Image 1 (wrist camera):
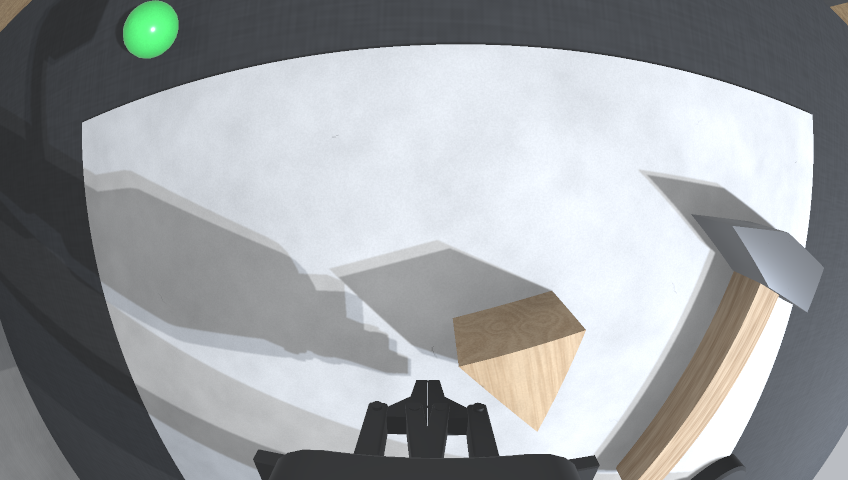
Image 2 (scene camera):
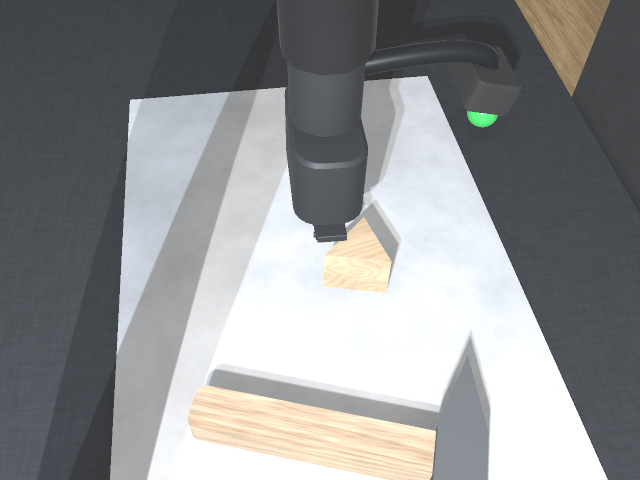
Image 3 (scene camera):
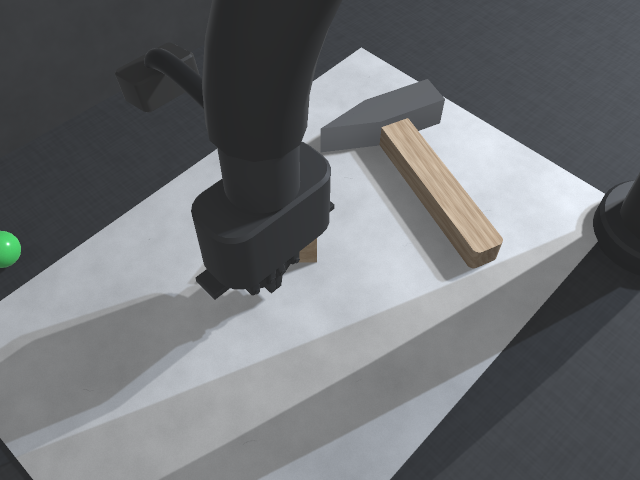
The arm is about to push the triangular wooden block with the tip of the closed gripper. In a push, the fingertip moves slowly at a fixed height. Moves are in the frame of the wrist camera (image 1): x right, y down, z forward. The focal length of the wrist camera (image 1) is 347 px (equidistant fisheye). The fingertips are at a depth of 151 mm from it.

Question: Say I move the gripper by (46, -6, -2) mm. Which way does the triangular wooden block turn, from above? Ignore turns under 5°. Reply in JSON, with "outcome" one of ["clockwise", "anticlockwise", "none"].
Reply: {"outcome": "anticlockwise"}
